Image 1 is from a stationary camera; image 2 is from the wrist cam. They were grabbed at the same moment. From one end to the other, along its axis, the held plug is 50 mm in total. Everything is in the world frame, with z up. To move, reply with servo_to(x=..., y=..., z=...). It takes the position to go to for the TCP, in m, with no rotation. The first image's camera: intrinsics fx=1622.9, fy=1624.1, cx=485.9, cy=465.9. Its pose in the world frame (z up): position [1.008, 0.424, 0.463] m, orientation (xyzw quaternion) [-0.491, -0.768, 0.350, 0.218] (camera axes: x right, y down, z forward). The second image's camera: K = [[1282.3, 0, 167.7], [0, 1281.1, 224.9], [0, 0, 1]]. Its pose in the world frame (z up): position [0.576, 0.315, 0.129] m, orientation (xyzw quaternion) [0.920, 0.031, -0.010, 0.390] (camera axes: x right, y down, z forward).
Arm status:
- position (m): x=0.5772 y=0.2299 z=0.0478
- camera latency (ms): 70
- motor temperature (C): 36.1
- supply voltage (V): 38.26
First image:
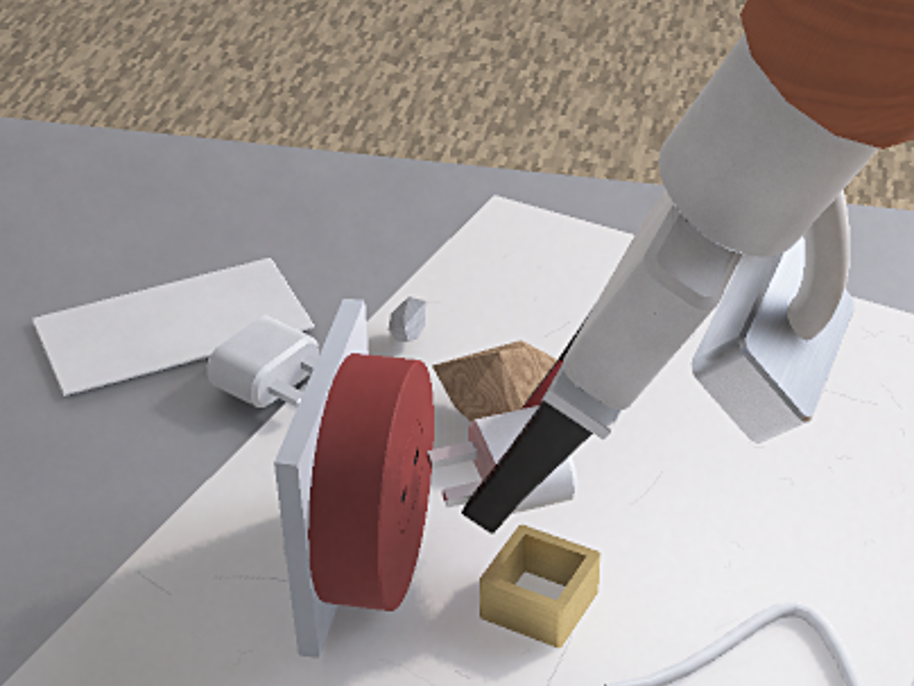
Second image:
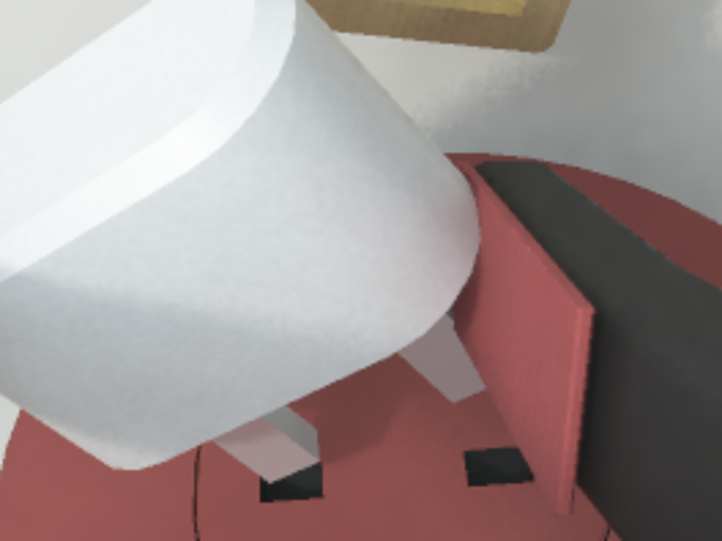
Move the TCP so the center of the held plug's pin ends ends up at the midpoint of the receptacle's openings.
servo_to(x=0.5798, y=0.2201, z=0.0478)

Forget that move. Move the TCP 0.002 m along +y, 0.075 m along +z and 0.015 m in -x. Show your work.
Now at x=0.5772 y=0.2299 z=0.0478
Move by x=-0.0150 y=0.0020 z=0.0750
x: 0.5772 - 0.0150 = 0.5622
y: 0.2299 + 0.0020 = 0.2319
z: 0.0478 + 0.0750 = 0.1228
=> servo_to(x=0.5622, y=0.2319, z=0.1228)
